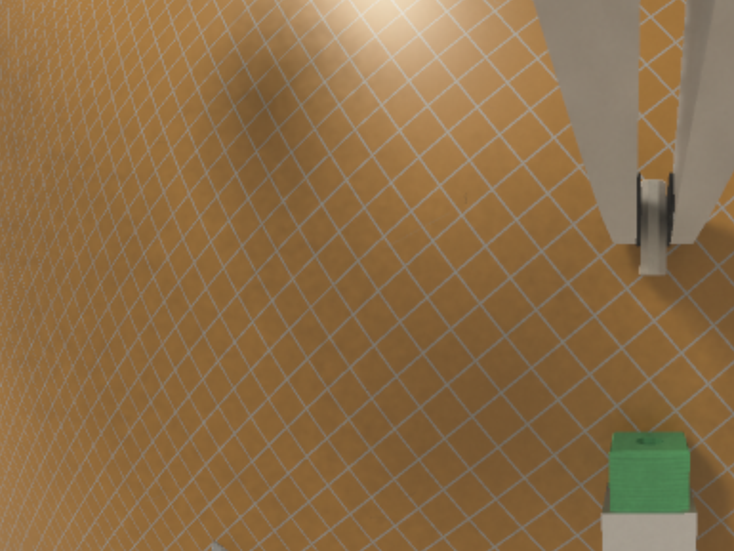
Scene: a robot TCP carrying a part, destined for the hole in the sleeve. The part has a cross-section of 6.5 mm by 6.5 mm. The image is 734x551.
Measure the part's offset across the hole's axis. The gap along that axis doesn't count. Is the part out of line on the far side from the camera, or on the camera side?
On the far side from the camera, 5.2 mm.
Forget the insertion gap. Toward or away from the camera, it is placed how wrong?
Too far away from the camera
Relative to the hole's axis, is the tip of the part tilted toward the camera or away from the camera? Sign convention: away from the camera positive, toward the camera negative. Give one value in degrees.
-1
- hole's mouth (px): (649,441)
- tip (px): (653,275)
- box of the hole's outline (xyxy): [635, 437, 663, 444]
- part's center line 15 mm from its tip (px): (653,216)
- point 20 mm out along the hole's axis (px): (649,361)
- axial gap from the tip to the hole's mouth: 41.2 mm
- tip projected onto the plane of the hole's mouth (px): (652,435)
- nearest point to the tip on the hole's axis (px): (649,274)
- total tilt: 1°
